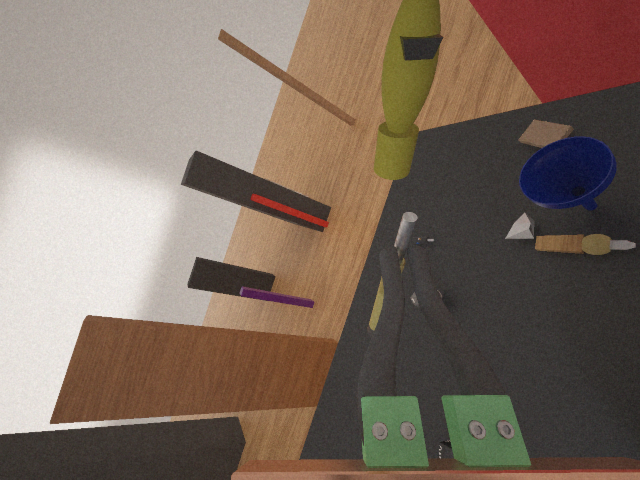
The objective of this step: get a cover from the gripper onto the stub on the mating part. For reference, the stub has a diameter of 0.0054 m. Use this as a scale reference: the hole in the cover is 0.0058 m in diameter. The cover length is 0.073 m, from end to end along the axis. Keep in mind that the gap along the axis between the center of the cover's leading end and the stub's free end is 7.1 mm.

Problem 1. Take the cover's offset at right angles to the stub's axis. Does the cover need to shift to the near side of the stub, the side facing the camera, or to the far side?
near

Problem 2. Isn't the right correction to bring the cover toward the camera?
Yes

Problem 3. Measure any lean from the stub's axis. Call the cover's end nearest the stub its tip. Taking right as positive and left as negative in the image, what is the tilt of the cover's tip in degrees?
2°

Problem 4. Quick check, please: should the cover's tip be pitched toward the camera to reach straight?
No

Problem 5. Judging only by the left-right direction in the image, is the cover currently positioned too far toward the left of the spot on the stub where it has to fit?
Yes

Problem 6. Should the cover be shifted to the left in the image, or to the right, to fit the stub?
It should be shifted to the right.

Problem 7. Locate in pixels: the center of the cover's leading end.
(391, 170)

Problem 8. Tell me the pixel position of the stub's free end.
(410, 216)

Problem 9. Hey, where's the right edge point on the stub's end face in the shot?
(417, 218)

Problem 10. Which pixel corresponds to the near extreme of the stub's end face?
(409, 221)

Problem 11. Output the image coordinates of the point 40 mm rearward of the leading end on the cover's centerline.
(411, 51)

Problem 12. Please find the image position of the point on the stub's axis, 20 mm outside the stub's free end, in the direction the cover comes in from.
(424, 172)

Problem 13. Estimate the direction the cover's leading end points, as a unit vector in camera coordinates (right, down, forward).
[0.05, 0.67, 0.74]

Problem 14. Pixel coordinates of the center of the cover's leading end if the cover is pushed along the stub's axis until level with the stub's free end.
(388, 184)
